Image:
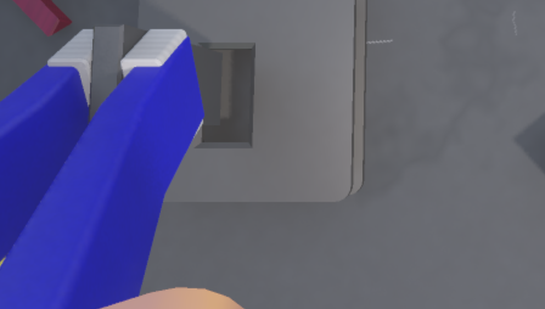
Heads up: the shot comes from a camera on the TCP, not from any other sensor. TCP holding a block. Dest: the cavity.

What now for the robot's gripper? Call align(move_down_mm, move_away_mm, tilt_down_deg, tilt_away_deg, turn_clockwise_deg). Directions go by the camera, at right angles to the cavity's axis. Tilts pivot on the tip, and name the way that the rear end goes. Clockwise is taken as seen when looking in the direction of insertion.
align(1.1, -0.1, 0, 0, 0)
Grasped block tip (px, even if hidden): [210, 89]
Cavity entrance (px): [224, 95]
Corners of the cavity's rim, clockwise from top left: [203, 48], [249, 48], [246, 142], [199, 142]
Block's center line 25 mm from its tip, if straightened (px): [175, 83]
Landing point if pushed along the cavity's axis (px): [225, 91]
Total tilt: 0 degrees
